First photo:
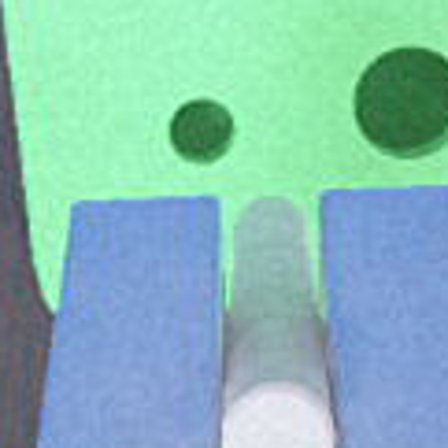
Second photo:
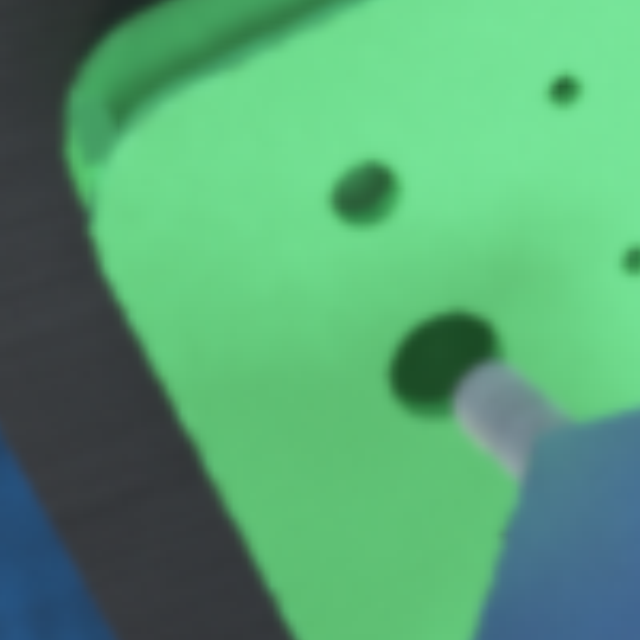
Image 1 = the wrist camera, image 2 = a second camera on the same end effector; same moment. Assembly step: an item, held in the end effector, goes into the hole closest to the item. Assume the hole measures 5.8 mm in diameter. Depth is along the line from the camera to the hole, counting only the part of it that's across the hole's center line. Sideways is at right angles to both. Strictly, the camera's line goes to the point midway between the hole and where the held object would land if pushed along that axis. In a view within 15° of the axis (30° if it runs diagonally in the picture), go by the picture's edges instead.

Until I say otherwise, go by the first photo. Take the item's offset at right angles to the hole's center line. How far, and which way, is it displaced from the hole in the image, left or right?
2.9 mm right
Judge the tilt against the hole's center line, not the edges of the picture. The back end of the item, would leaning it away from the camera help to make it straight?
Yes
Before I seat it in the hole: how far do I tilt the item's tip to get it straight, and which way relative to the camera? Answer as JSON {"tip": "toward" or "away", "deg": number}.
{"tip": "toward", "deg": 9}
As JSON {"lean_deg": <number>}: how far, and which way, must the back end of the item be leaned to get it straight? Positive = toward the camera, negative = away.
{"lean_deg": -9}
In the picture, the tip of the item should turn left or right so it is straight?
left
